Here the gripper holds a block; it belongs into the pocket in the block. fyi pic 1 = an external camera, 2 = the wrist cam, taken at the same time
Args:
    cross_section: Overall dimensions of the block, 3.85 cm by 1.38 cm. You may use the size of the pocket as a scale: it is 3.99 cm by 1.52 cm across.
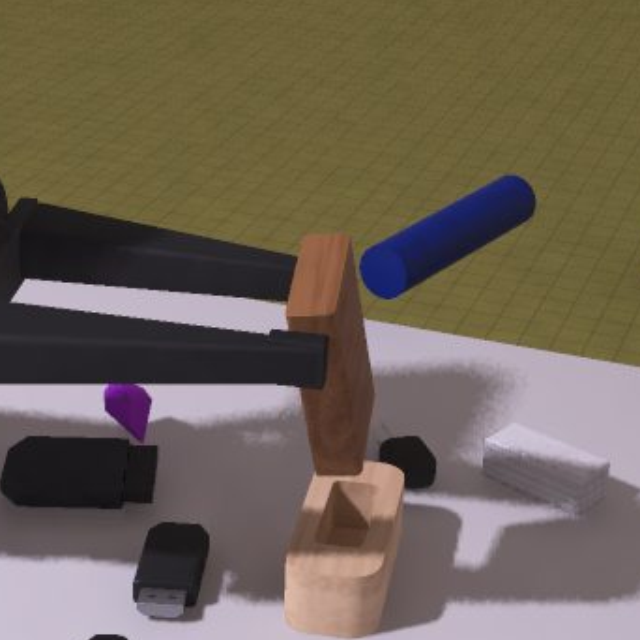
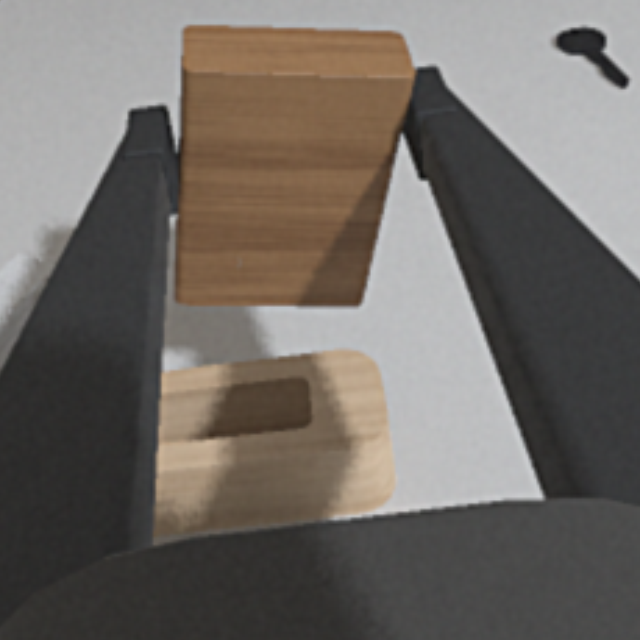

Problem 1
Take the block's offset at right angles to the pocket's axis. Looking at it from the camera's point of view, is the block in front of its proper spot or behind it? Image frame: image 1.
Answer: front

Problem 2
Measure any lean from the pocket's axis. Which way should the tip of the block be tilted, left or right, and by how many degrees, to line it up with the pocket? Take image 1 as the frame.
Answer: Left, 10 degrees

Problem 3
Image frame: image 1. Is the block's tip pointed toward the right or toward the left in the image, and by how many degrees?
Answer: Toward the right, 10°

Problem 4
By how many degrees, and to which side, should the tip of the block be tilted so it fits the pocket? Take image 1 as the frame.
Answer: 10° to the left

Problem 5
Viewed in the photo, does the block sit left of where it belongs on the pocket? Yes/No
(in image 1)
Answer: Yes

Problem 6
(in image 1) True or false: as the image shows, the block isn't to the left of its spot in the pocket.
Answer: False

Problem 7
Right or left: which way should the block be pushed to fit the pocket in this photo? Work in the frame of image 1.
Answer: It should be pushed to the right.

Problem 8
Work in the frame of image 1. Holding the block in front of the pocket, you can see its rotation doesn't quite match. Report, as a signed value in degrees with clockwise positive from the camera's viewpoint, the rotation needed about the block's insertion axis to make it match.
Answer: +2 degrees

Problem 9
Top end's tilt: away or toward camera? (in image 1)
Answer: toward

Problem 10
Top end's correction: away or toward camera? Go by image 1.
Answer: away
